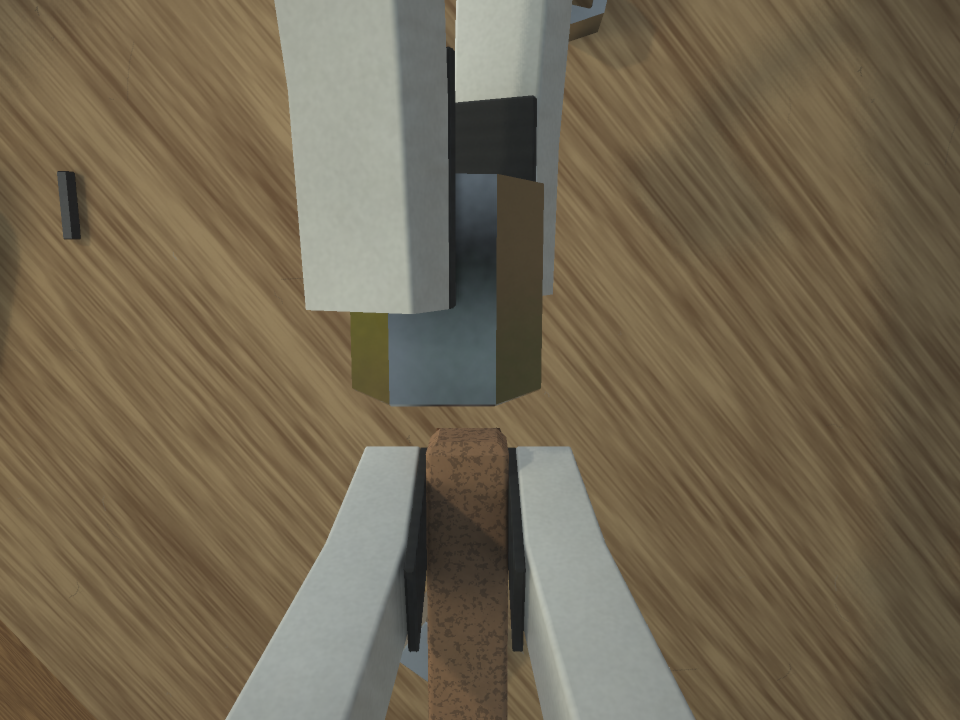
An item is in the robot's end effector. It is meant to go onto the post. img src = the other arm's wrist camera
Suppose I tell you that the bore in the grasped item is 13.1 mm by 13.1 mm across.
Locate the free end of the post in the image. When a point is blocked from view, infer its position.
(467, 434)

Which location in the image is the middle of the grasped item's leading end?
(446, 390)

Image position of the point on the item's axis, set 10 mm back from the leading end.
(446, 320)

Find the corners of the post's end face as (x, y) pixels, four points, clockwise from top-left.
(436, 427), (499, 427), (501, 442), (432, 442)

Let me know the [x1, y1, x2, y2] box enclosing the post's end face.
[432, 427, 501, 442]

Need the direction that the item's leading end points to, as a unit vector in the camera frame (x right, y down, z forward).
[0.00, 0.99, 0.14]

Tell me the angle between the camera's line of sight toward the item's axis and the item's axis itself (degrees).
80 degrees

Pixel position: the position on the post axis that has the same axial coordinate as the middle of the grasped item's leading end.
(467, 378)

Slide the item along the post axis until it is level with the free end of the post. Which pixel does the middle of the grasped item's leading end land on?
(447, 451)

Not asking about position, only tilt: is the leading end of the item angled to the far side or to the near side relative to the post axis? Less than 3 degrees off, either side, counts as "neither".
neither

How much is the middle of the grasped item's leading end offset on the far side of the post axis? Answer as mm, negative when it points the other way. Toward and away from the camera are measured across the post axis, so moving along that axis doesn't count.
-10.5

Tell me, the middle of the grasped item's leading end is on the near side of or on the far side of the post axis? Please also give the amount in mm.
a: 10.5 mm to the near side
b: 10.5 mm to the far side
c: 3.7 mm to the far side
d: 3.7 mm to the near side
a

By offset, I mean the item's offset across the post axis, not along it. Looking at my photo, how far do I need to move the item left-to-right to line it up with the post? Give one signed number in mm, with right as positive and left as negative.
+3.2 mm

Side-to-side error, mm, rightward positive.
-3.2 mm
